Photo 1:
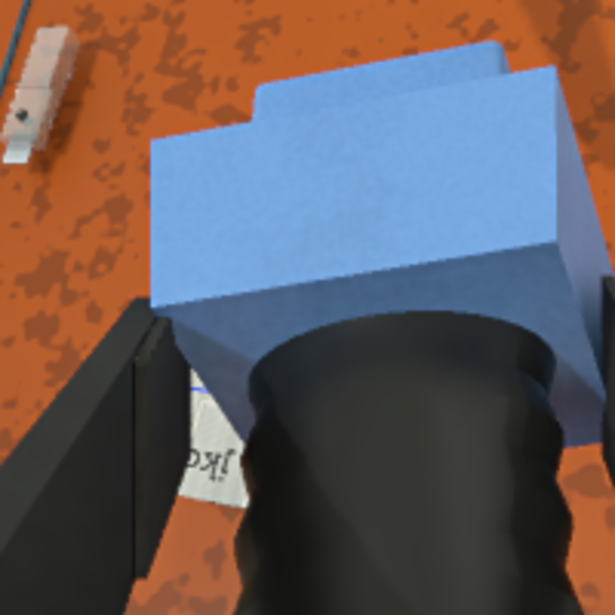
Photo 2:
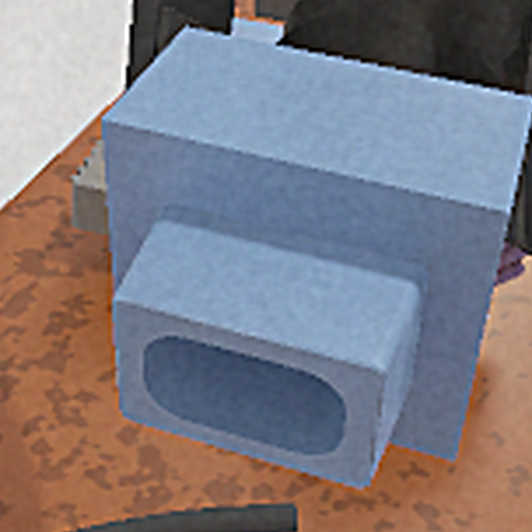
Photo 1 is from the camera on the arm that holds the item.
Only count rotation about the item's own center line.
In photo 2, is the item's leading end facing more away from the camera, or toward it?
Toward

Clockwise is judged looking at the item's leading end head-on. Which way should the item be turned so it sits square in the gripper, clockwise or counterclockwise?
Counterclockwise

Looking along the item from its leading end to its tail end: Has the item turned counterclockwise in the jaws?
No
